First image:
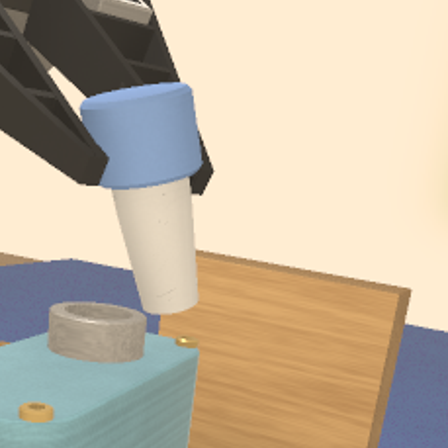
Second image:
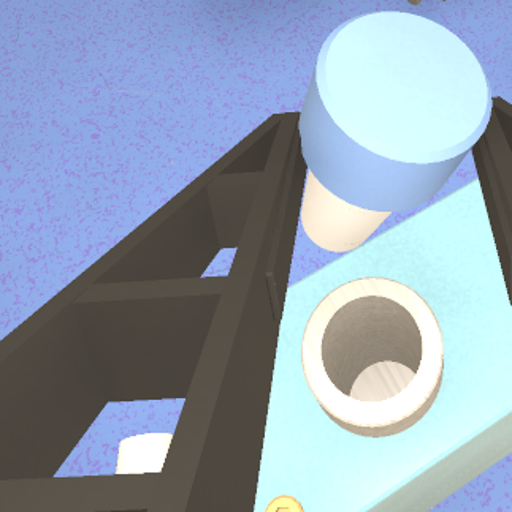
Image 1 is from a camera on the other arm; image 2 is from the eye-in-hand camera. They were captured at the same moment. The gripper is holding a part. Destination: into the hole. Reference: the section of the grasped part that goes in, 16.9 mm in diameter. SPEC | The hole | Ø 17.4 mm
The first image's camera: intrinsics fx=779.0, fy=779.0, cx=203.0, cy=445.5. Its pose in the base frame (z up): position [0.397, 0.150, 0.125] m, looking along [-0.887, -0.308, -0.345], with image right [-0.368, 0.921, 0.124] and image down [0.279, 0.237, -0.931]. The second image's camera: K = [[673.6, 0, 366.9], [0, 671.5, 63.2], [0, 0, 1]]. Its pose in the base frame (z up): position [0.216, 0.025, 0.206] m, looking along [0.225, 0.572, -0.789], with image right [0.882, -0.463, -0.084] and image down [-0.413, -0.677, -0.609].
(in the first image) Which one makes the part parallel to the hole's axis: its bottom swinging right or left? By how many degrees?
Left, 16 degrees
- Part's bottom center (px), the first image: [170, 303]
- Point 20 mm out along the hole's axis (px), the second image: [360, 308]
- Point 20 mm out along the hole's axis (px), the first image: [105, 230]
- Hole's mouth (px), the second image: [371, 346]
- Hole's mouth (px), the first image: [98, 311]
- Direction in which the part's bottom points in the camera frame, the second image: [-0.23, 0.57, 0.79]
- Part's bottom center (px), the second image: [337, 216]
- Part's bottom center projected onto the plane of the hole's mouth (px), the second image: [341, 231]
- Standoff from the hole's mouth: 6.5 mm
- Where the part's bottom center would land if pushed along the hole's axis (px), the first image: [167, 330]
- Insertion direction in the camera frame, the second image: [0.08, 0.61, 0.79]

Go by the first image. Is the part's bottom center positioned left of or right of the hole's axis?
Right

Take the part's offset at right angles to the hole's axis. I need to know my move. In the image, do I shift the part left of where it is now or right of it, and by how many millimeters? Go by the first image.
Left of it, 17.1 mm

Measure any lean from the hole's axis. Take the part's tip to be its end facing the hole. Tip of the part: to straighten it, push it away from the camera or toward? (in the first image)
Toward

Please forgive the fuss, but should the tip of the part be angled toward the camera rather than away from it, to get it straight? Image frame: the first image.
Yes

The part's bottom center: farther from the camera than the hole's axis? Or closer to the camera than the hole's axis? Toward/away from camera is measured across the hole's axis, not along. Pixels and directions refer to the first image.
Closer

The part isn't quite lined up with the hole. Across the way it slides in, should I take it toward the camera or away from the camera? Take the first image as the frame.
away

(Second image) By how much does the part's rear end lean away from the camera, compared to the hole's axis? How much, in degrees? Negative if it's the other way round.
-7

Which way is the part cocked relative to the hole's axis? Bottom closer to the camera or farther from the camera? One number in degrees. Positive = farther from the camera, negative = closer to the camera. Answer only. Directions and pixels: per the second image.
7
